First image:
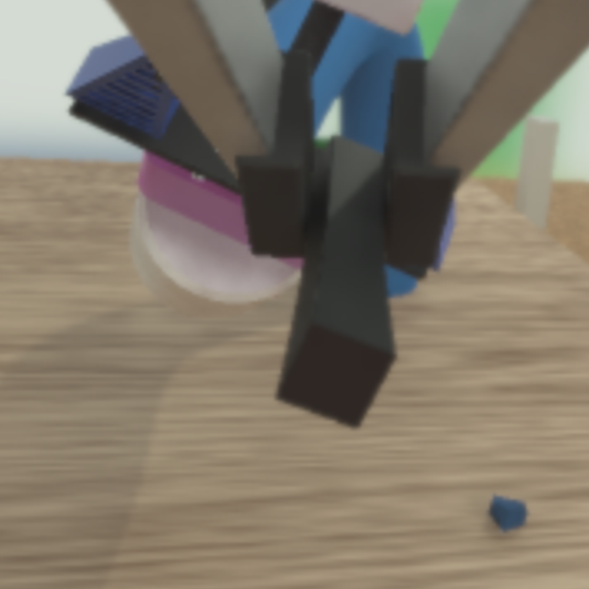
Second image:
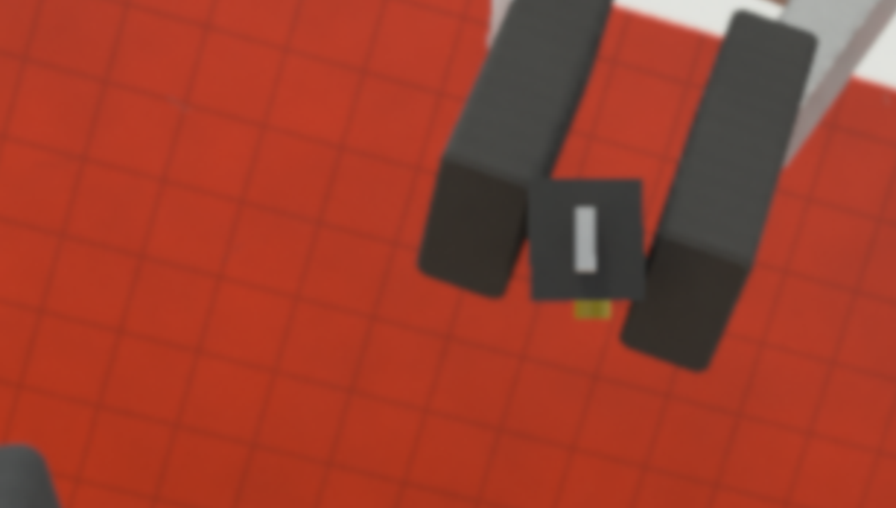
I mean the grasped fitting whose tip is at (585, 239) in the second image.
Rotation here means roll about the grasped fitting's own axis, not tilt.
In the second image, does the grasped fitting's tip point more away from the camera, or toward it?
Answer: toward
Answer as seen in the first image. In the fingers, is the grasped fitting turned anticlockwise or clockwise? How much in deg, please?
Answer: clockwise, 20°
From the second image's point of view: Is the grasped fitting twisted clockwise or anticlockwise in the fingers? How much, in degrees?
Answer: anticlockwise, 20°
